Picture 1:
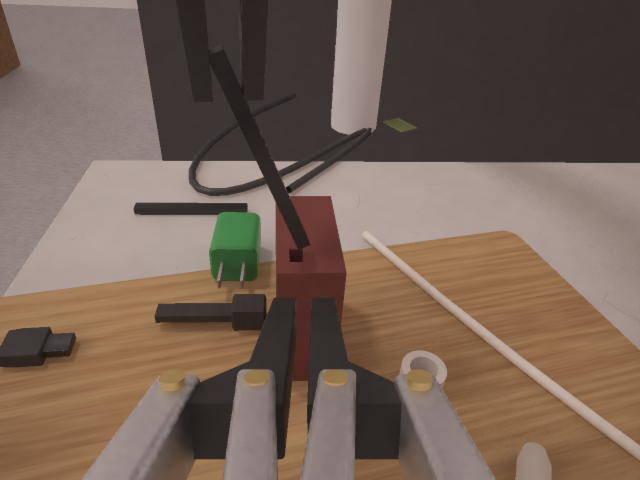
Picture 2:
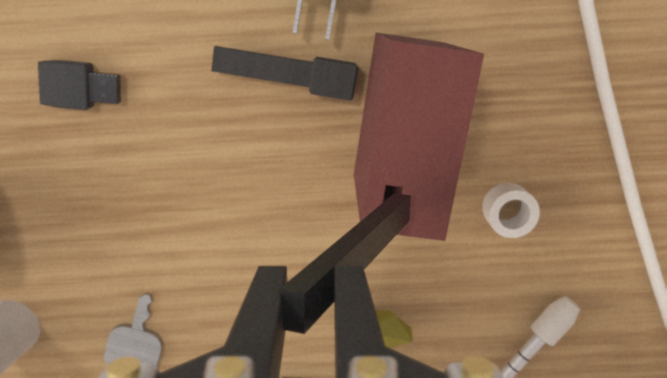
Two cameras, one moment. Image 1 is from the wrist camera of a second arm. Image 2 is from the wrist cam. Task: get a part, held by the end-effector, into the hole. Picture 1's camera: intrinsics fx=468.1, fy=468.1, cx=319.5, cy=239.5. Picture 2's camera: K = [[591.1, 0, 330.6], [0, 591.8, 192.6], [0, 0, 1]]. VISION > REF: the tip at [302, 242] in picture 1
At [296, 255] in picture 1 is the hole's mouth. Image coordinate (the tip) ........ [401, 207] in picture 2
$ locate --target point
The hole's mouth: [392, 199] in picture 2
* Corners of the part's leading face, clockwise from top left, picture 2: [394, 193], [410, 195], [409, 220], [393, 218]
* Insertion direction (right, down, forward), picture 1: [-0.05, 0.81, 0.58]
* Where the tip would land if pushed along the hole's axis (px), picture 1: [302, 255]
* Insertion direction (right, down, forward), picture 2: [0.00, -0.30, 0.96]
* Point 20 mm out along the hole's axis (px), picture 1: [297, 215]
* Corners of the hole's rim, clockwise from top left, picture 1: [289, 249], [302, 248], [303, 261], [290, 261]
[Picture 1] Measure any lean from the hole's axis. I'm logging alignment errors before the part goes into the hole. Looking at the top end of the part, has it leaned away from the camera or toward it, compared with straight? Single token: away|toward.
toward
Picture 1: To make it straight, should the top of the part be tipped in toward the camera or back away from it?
It should be tipped 2 degrees back away from the camera.
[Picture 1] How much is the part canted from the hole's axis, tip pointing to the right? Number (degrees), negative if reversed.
22
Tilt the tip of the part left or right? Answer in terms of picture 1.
Left
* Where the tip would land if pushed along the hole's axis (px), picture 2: [399, 200]
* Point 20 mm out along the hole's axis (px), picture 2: [399, 219]
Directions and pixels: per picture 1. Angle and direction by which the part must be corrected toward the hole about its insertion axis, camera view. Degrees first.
8° clockwise
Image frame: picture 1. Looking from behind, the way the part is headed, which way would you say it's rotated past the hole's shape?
Counterclockwise.
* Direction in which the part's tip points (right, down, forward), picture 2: [0.37, -0.22, 0.90]
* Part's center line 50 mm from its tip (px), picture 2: [347, 258]
